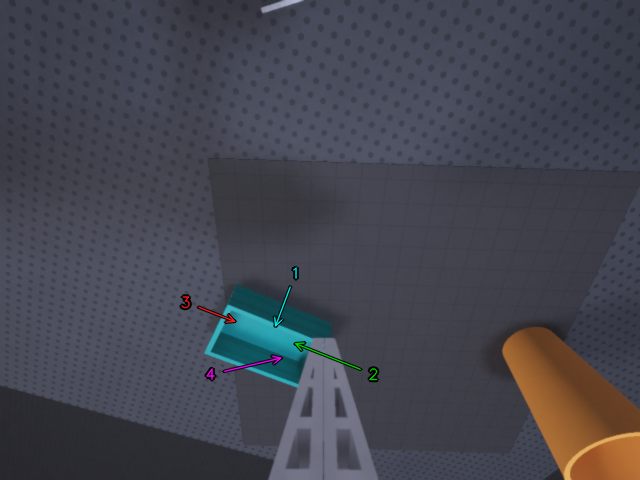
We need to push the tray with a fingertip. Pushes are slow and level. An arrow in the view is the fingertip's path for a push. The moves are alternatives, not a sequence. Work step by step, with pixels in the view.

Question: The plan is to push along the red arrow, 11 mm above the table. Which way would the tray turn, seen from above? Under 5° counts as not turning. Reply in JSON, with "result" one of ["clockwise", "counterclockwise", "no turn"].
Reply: Center of mass: [270, 334]
Path: [198, 307] to [234, 321]
Looking along the push, its line passes 1 mm right of the center of mass.
That leaves almost no lever to turn it.
Answer: {"result": "no turn"}

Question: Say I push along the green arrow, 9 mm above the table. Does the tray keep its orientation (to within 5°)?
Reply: Center of mass: [270, 334]
Path: [360, 369] to [295, 343]
The line of the push goes through the center of mass.
That leaves almost no lever to turn it.
Answer: Yes
